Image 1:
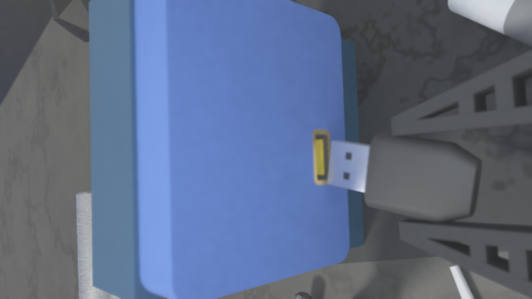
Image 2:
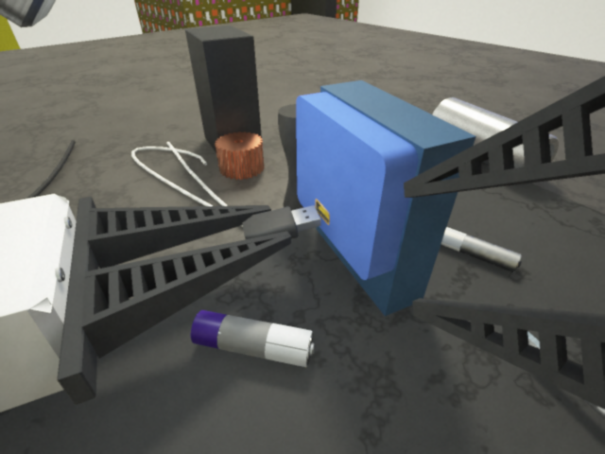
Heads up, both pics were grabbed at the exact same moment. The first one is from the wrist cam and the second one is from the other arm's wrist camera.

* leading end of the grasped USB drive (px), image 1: [332, 162]
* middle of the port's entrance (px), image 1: [322, 156]
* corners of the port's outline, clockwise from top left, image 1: [315, 133], [327, 133], [329, 180], [317, 180]
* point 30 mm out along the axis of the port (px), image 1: [429, 150]
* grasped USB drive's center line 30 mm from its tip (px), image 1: [446, 182]
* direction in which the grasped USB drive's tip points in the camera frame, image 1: [-0.77, -0.14, 0.62]
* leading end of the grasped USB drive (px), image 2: [317, 215]
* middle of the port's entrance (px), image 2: [322, 211]
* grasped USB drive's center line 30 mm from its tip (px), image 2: [257, 230]
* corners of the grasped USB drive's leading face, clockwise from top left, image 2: [314, 204], [320, 218], [321, 225], [315, 212]
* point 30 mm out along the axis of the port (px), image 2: [263, 228]
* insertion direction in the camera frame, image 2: [0.91, -0.26, 0.33]
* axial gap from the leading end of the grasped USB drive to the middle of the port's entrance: 2 mm
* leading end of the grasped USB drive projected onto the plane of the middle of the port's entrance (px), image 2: [320, 214]
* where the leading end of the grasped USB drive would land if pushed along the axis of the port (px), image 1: [328, 162]
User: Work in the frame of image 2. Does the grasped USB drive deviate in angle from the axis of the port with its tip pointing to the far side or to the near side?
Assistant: near side
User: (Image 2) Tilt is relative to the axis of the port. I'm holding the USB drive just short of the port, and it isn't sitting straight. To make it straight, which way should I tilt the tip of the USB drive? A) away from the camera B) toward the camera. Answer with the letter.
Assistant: A
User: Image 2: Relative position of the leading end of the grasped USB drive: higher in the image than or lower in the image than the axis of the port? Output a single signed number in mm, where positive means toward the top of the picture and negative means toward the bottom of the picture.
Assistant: -1
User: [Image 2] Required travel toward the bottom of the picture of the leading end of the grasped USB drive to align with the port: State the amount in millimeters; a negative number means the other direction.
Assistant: -1
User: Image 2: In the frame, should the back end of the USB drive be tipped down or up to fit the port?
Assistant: down
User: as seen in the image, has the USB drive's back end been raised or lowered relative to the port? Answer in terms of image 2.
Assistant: it's been raised.
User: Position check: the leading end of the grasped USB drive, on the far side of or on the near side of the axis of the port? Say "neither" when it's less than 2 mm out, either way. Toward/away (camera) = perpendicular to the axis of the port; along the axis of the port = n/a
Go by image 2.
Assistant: far side
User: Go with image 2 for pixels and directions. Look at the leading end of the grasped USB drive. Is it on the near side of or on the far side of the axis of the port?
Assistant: far side
